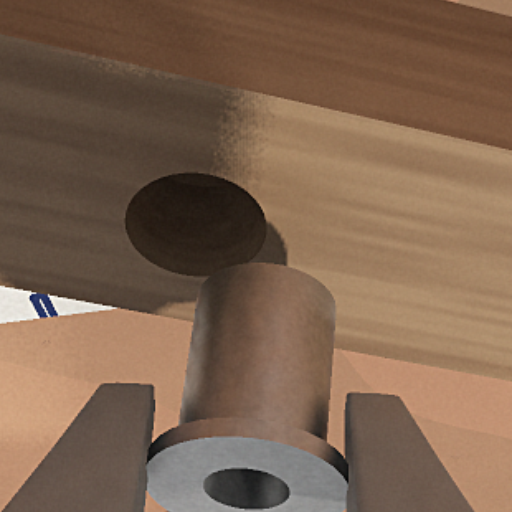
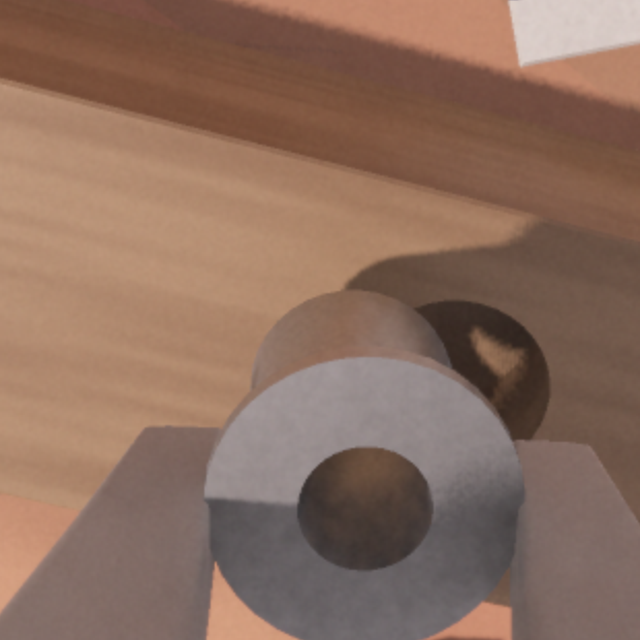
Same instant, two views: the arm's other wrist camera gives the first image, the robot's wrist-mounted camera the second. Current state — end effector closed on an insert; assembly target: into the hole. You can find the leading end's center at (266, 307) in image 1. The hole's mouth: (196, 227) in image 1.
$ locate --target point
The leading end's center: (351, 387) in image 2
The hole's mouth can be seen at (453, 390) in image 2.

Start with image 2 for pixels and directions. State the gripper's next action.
Tilt the insert's tail end 3.8° left and 5.7° away from the camera, pivoting on its leading end. Move the insert 0.0076 m right and 0.0040 m away from the camera. Then guide it straight in.

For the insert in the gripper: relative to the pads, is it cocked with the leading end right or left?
left
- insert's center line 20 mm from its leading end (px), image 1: (248, 474)
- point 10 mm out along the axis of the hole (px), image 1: (190, 296)
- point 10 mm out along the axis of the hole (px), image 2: (456, 450)
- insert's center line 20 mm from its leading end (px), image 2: (364, 498)
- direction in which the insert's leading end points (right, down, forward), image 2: [-0.07, -0.40, 0.91]
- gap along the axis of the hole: 0.0077 m
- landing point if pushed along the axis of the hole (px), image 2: (354, 343)
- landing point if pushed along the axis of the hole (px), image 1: (268, 254)
